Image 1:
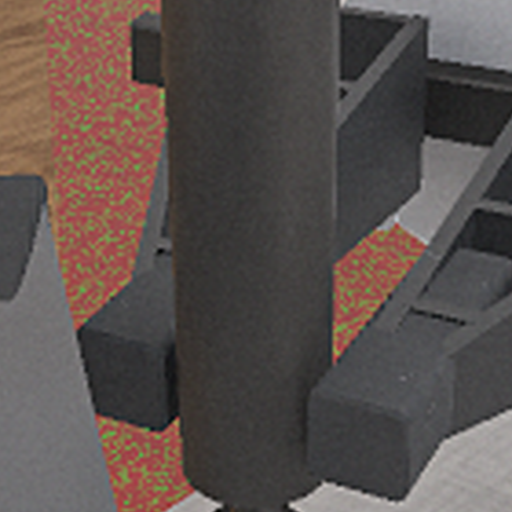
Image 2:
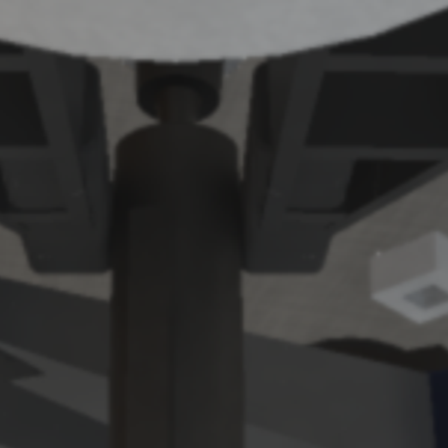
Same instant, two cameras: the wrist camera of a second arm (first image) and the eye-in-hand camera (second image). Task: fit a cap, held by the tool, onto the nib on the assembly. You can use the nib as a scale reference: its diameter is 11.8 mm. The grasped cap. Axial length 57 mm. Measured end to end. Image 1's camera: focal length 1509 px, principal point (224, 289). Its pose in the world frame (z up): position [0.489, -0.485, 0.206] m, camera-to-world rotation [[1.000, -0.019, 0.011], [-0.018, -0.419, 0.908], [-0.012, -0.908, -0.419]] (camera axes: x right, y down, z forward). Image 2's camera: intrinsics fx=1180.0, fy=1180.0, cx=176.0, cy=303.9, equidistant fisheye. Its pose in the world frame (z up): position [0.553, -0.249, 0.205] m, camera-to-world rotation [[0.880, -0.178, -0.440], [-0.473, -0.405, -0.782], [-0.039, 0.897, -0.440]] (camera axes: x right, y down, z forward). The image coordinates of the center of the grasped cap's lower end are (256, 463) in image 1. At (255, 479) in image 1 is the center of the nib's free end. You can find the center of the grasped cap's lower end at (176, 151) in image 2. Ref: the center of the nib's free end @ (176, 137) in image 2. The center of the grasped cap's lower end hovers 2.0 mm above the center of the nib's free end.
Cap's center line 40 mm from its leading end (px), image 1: (251, 98)
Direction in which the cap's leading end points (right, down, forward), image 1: [0.02, 0.86, 0.51]
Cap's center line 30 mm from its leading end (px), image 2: (176, 388)
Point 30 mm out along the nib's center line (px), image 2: (165, 363)
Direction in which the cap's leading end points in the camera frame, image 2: [0.00, -0.94, 0.35]
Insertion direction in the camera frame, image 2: [0.04, -0.90, 0.44]
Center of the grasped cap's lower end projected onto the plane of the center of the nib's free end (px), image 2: (177, 137)
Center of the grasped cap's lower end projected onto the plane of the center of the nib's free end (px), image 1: (256, 480)

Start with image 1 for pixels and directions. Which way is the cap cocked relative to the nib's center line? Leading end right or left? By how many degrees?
0 degrees

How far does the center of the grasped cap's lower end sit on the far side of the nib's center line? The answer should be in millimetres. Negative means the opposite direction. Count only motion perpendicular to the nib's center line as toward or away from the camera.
0

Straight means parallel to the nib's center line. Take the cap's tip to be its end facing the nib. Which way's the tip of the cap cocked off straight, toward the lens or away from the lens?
Away

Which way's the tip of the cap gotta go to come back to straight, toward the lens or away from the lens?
Toward
